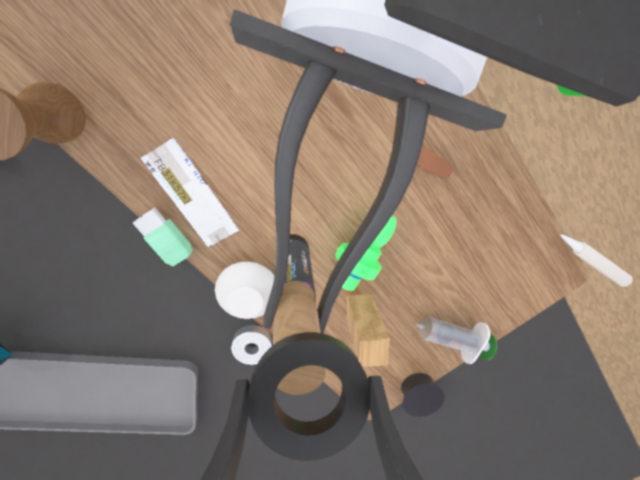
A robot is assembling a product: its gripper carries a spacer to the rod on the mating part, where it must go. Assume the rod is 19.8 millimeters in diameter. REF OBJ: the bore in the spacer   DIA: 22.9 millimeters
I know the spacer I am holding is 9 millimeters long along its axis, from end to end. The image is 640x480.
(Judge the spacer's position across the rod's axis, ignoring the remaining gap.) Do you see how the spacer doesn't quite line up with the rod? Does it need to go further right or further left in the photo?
It needs to go further left.
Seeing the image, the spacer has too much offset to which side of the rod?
The right
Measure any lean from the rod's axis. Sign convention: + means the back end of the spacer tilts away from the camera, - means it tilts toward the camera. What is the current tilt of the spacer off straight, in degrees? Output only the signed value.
-17
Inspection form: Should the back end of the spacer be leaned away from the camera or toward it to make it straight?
The back end should be leaned 17° away from the camera.
